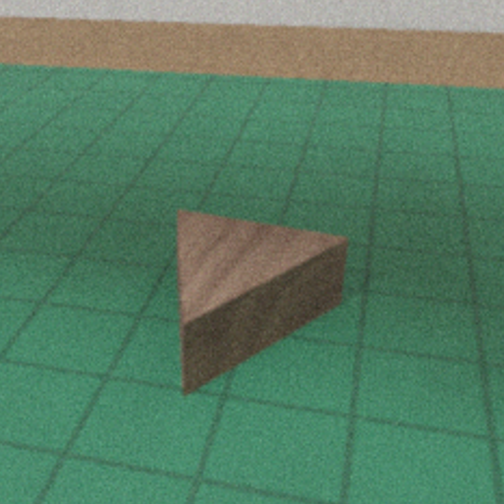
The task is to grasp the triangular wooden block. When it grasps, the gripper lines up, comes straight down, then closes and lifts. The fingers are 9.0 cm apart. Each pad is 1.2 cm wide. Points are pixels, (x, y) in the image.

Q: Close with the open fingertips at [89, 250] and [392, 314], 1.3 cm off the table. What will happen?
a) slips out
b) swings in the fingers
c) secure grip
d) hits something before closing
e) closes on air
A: c
